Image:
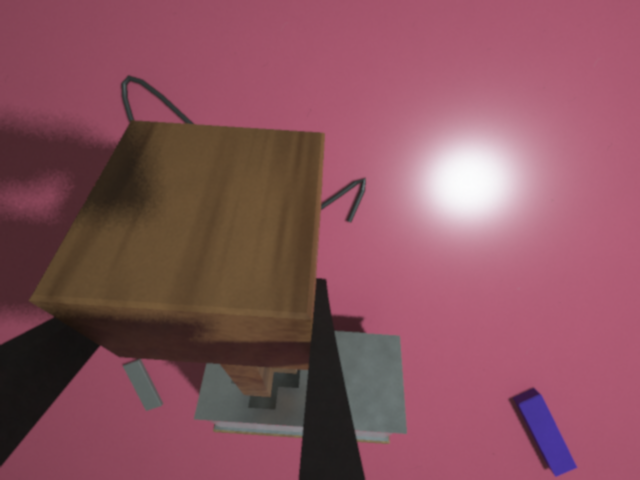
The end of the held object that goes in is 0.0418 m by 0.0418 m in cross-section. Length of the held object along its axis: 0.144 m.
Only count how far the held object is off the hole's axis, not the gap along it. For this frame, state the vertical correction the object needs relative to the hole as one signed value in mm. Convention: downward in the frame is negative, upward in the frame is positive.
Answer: -1.3 mm
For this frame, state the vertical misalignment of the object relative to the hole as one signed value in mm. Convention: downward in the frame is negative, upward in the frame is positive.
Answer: +1.3 mm
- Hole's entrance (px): x=266, y=372
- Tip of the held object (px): x=262, y=358
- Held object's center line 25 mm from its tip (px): x=257, y=345
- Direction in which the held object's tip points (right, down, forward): [-0.03, 0.56, 0.83]
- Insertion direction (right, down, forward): [-0.03, 0.56, 0.83]
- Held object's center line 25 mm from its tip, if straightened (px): x=257, y=345
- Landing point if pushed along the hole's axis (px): x=267, y=370
